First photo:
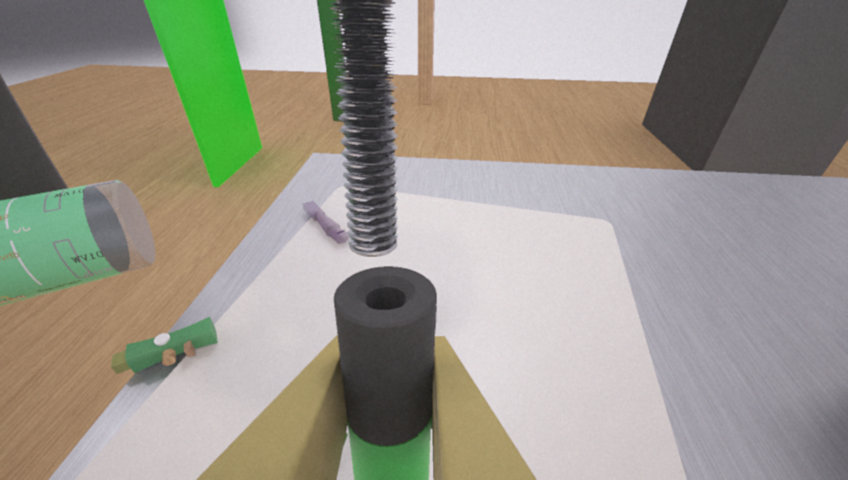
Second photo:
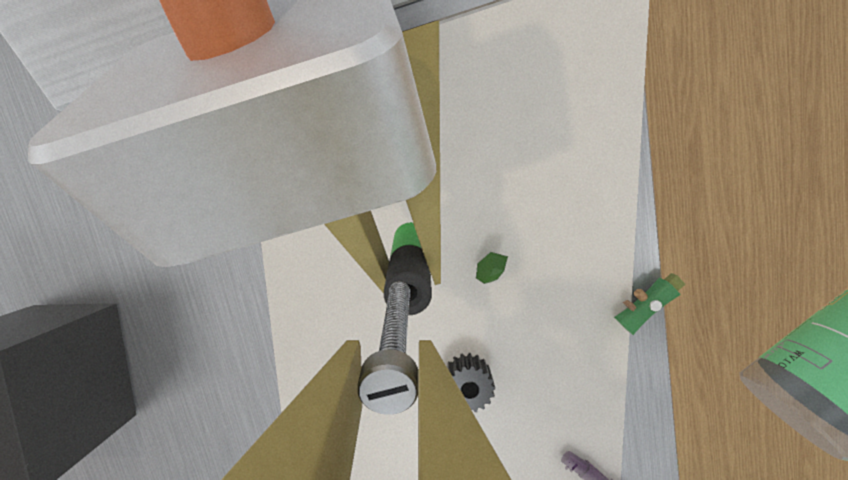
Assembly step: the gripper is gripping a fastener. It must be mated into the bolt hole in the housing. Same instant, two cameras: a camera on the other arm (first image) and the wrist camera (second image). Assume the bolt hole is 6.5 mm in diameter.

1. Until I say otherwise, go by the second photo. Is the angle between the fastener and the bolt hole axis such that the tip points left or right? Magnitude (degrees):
0°

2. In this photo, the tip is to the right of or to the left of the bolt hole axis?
left

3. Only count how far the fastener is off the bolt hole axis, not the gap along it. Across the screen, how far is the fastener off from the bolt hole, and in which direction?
2.6 mm to the left

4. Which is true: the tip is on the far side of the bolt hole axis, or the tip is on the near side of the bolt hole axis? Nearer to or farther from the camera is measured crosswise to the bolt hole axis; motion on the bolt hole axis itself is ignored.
near side

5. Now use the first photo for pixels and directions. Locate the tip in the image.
(373, 245)

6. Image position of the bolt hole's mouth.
(385, 291)

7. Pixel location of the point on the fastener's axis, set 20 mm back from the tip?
(365, 61)

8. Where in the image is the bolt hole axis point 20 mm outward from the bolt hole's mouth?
(381, 165)

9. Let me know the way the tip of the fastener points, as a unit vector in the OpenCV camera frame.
[-0.03, 0.89, 0.46]

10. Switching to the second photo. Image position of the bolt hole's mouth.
(407, 294)

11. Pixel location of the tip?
(399, 290)

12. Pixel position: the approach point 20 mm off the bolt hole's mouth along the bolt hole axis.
(405, 329)

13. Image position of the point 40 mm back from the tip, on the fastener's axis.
(388, 390)

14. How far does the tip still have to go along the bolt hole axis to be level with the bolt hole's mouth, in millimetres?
12.4 mm

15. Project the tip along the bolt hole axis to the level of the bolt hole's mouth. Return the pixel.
(401, 272)

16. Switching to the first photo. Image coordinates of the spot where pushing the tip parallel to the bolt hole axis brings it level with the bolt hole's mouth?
(377, 326)

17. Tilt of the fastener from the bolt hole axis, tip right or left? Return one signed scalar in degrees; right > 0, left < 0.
0

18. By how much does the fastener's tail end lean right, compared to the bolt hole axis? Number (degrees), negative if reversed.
0

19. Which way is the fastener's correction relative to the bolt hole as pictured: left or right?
Right

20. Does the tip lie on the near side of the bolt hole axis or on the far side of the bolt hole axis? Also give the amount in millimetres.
near side, 8.0 mm
